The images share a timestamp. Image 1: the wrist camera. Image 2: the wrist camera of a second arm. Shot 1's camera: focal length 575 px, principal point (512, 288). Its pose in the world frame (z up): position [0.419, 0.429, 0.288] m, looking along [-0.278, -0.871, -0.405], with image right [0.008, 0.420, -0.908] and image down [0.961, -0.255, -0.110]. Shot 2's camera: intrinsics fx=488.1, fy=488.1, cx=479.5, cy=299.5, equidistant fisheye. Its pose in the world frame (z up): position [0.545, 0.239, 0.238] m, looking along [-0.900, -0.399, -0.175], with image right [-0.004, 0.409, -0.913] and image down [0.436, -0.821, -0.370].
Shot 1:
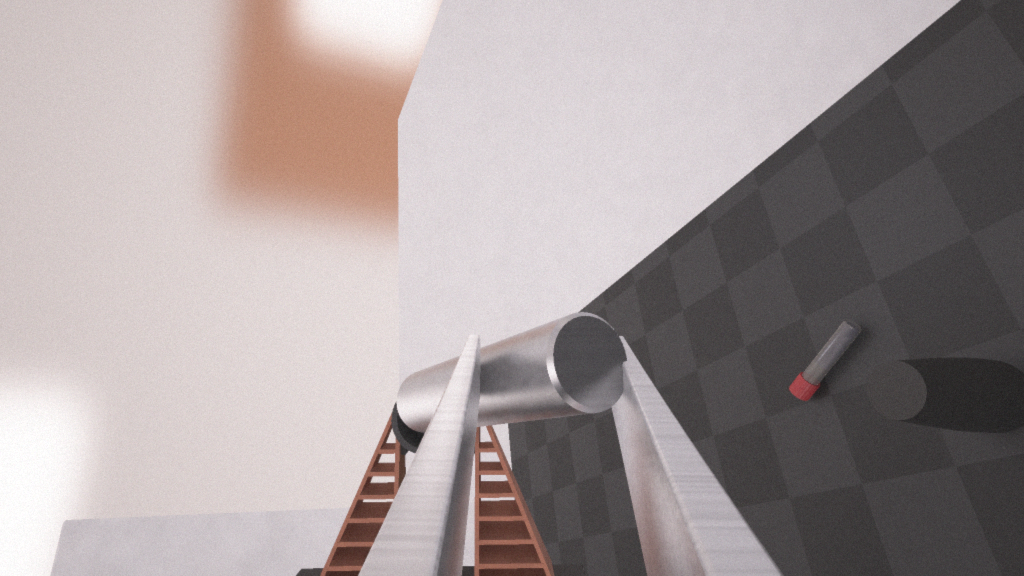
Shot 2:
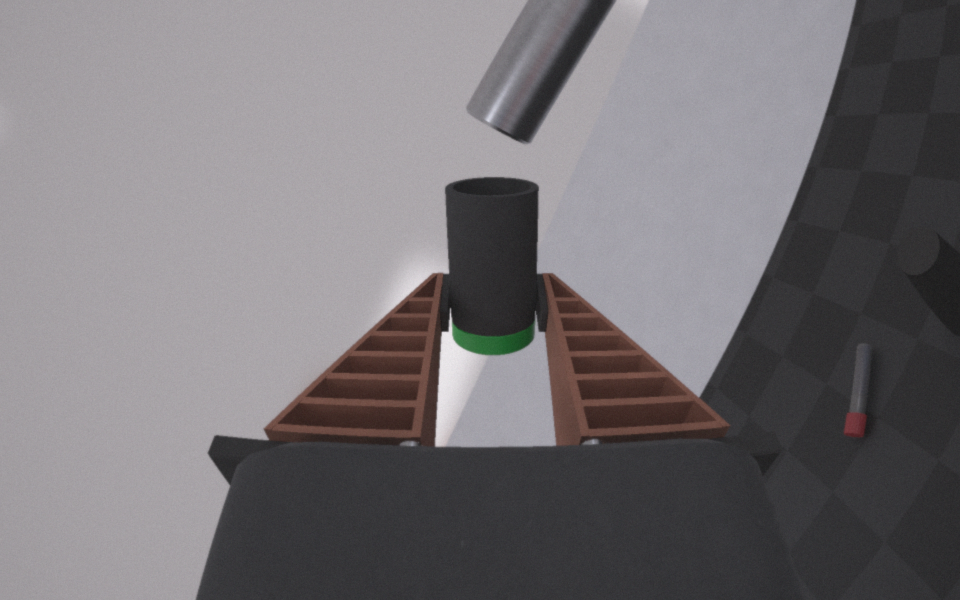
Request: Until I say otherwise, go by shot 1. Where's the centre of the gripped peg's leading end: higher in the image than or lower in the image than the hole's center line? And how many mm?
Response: Higher, 4.7 mm

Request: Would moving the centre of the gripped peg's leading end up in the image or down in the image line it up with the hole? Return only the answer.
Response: Down

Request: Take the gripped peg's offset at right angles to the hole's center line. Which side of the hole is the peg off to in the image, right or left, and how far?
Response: Right, 1.7 mm

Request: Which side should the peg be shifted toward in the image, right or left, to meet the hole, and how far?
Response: Left, 1.7 mm

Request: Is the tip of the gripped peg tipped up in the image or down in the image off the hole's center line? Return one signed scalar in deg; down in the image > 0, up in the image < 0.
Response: 1

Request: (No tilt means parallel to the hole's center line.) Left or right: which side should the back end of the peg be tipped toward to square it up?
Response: Left

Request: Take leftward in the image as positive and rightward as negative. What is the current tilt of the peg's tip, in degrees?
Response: 30°
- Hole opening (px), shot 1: (427, 417)
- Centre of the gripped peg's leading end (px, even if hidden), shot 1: (425, 401)
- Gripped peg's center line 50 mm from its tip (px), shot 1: (490, 385)
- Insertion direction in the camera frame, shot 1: [0.01, 0.28, 0.96]
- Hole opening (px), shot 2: (491, 186)
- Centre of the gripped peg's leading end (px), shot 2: (496, 128)
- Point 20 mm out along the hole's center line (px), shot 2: (490, 118)
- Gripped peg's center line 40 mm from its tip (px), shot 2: (564, 13)
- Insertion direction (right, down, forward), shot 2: [0.02, 0.90, 0.44]
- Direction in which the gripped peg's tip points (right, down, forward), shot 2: [-0.48, 0.79, 0.38]
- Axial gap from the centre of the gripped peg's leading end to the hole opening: 16.6 mm
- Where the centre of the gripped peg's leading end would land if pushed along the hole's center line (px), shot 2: (497, 182)
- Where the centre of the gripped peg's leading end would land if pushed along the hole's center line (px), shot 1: (432, 405)

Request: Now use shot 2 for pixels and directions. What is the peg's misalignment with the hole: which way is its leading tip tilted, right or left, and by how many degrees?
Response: Left, 30 degrees

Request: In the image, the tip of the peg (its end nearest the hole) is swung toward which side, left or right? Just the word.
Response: left
